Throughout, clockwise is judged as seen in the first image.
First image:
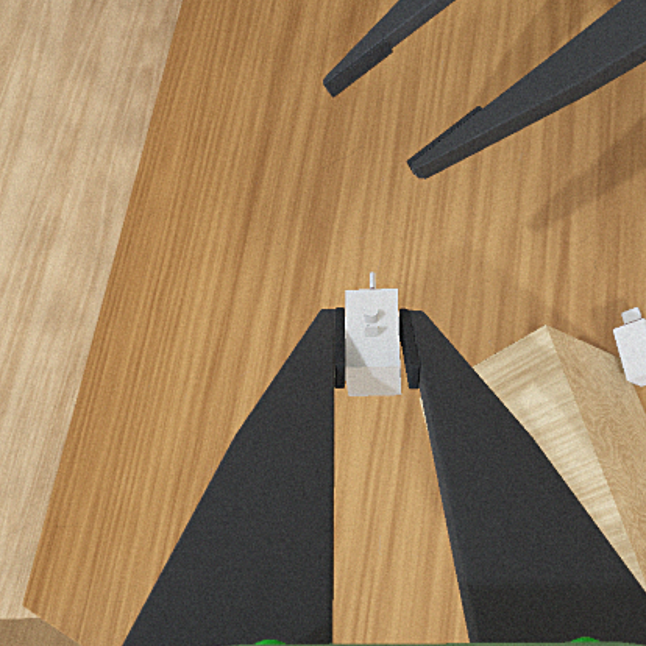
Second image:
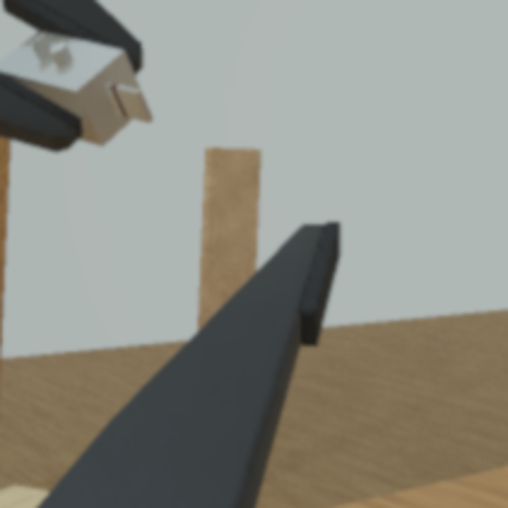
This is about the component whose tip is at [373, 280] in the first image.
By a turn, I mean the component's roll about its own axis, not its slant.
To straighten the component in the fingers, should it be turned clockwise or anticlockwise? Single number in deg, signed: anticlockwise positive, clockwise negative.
-6

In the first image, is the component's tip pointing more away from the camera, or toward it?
away
